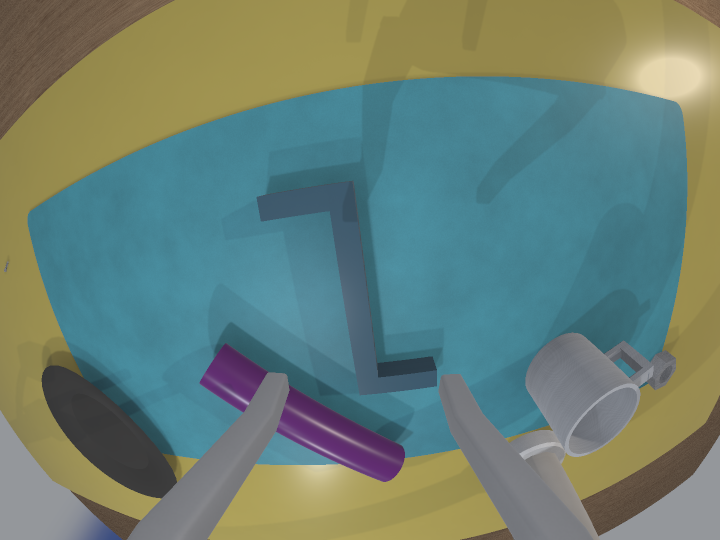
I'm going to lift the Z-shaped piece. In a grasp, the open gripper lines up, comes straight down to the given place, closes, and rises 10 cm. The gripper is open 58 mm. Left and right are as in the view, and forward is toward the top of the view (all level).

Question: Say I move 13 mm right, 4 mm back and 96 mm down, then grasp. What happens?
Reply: It's held firmly, and lifts cleanly.
